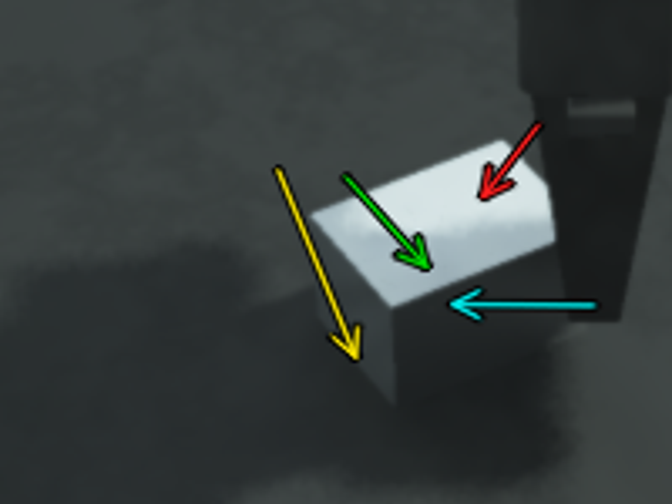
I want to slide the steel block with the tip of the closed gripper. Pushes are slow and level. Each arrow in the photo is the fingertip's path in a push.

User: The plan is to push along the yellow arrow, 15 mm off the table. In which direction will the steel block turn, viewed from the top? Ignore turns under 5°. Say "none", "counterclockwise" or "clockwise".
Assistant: counterclockwise
